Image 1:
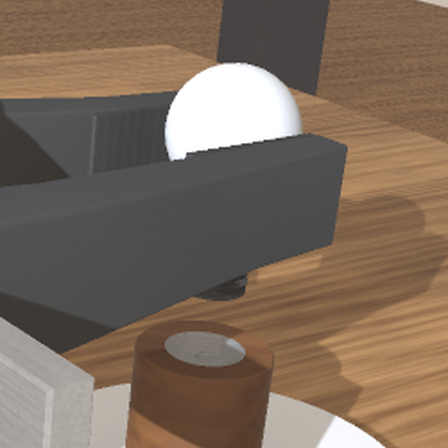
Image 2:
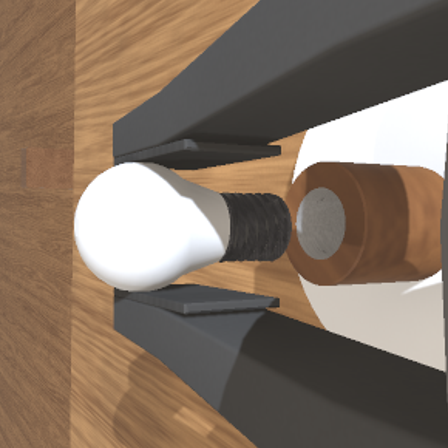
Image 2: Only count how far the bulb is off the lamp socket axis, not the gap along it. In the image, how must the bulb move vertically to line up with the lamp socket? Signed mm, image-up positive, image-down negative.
+0.7 mm
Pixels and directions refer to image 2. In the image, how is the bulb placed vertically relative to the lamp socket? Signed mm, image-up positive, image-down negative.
-0.7 mm
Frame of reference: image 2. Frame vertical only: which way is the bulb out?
Toward the bottom
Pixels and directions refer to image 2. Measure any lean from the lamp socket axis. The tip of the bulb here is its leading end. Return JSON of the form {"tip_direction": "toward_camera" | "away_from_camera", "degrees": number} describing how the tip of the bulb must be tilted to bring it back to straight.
{"tip_direction": "away_from_camera", "degrees": 3}
